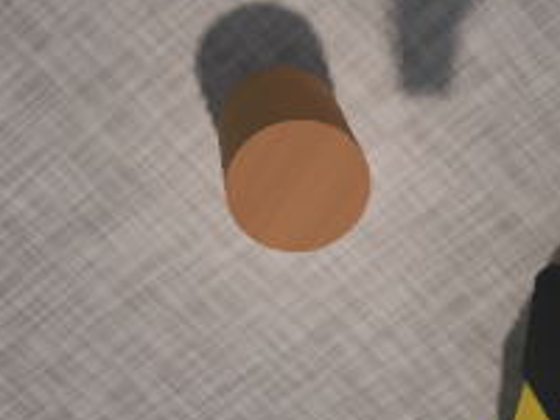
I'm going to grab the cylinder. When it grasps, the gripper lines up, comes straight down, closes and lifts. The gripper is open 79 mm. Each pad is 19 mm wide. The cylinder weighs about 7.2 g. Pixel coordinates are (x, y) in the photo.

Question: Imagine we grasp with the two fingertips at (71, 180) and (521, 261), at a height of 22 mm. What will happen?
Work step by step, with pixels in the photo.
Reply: Way in: clear.
The fingers overlap it by 6 mm from their tips.
Width at the pads: 23 mm
Once gripped, the pads press on it about 5° from head-on.
Weight: about 7.2 g
Center of mass: (287, 153), 6 mm horizontally from the middle of where it's gripped
The pads can hold that.
Answer: It's held firmly, and lifts cleanly.
